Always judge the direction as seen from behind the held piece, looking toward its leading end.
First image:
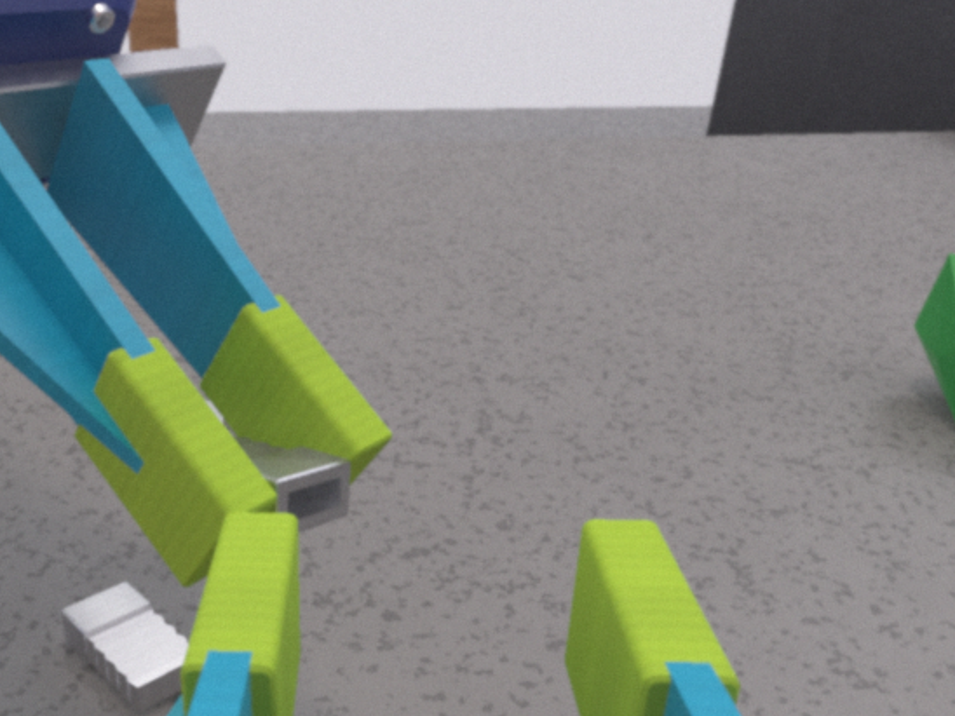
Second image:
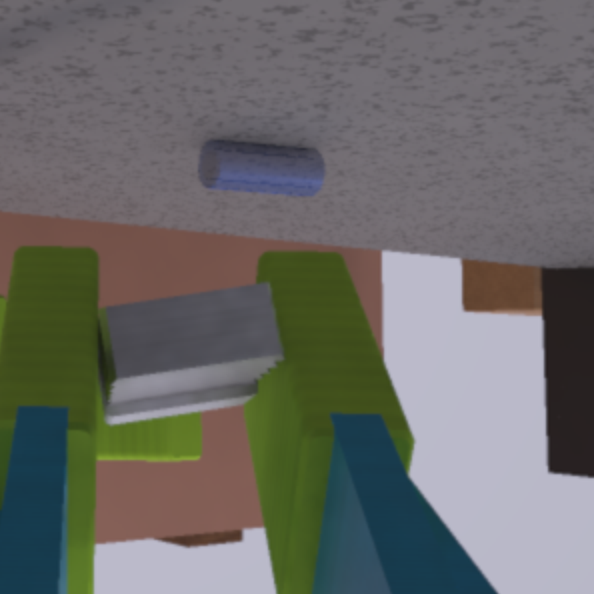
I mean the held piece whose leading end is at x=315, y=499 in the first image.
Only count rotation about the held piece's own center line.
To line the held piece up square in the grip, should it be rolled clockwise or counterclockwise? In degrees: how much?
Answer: clockwise, 9.9°
